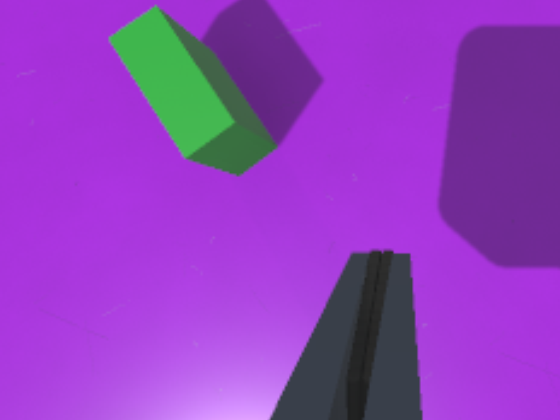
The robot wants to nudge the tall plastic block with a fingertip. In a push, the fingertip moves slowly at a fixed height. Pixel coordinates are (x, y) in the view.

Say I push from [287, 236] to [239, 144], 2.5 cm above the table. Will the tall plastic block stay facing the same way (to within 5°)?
Yes.
